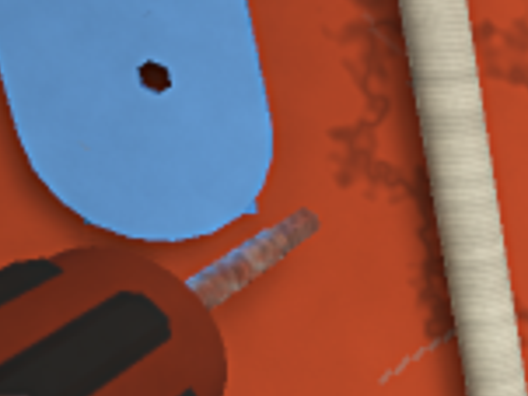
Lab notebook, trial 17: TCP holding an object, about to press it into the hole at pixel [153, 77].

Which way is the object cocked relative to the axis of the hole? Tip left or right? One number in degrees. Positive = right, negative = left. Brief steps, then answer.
Tip at (307, 221)
50 mm back along its center line: (80, 375)
If it were straight, that would be at (277, 353)
The difference has a component of 204.0 px left
At about 13.87 px/mm, that's 204.0 / 13.87 = 14.7 mm
Its back end leans asin(14.7 / 50) = 17° that way, so its tip points right
=> 17

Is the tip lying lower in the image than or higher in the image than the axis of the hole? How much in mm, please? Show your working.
Tip at (307, 221), hole at (153, 77)
Gap along the axis ≈ 3.0 mm
Pushed straight in, it lands at (308, 215)
Its miss has a component of 147.3 px down in the image
Scale that way ≈ 9.82 px/mm
Offset = 147.3 / 9.82 = 15.0 mm
=> lower, 15.0 mm

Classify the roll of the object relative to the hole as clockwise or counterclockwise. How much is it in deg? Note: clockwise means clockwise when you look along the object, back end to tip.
0°

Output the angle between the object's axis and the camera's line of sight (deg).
25°
